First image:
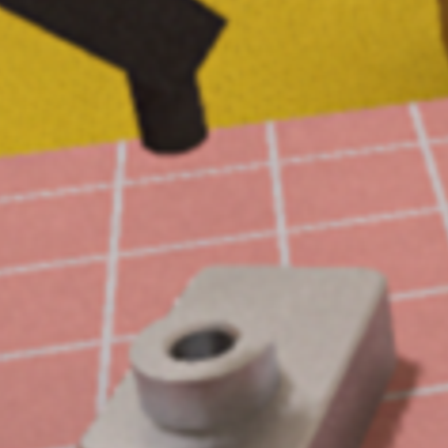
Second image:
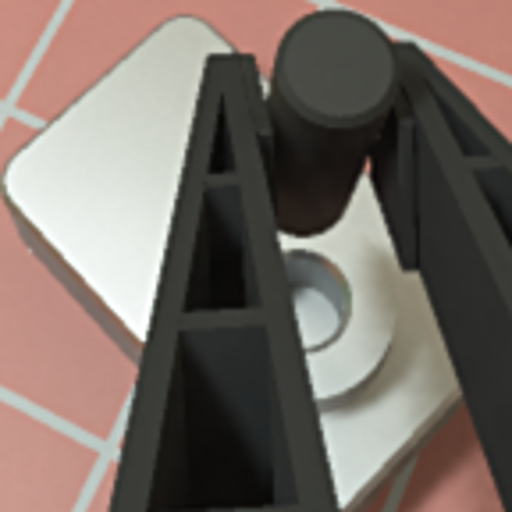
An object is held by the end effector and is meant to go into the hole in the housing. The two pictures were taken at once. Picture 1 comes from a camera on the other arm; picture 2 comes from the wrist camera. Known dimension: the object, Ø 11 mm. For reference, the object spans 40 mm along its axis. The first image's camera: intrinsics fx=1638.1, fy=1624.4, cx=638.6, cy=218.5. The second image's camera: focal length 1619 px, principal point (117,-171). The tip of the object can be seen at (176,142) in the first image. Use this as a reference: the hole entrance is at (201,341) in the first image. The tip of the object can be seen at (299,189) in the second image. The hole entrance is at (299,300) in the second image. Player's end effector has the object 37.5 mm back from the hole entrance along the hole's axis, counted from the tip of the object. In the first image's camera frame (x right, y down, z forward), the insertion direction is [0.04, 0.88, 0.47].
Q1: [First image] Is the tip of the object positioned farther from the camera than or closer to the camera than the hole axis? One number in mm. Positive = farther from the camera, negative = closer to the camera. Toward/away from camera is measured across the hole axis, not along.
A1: 1.5
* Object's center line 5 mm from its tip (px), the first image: (170,115)
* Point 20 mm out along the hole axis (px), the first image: (182,241)
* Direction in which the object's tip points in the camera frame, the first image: [0.03, 0.84, 0.54]
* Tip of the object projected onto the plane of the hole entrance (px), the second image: (294,281)
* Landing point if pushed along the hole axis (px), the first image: (213,334)
